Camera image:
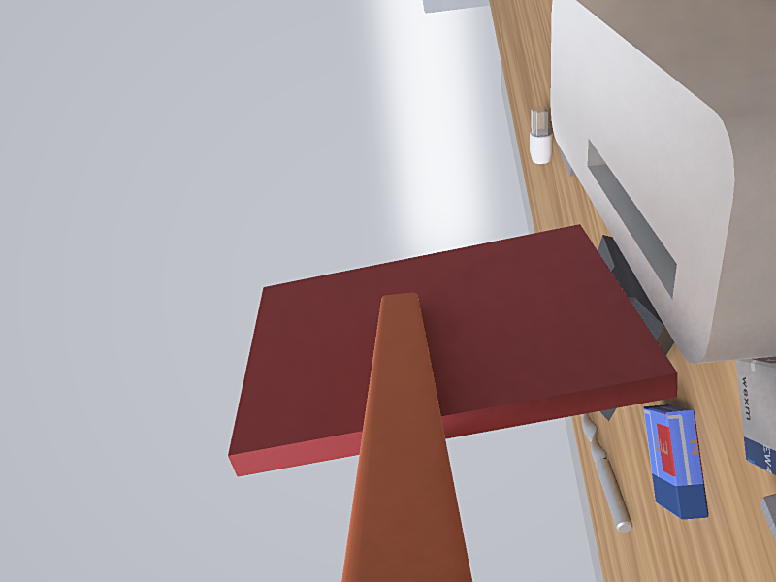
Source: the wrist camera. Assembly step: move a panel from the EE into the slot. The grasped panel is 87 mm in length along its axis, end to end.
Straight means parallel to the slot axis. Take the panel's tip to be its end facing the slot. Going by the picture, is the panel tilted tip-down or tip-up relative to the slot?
tip-up

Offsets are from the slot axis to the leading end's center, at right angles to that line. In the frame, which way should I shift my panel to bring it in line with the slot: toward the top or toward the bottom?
top

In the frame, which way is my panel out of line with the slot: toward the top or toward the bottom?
bottom

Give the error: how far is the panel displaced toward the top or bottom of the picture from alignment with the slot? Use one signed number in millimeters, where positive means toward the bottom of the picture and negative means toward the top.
+20.5 mm

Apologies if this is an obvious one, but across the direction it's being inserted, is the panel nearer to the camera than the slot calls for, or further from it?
nearer

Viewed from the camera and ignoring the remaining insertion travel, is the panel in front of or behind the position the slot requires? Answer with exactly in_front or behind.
in_front
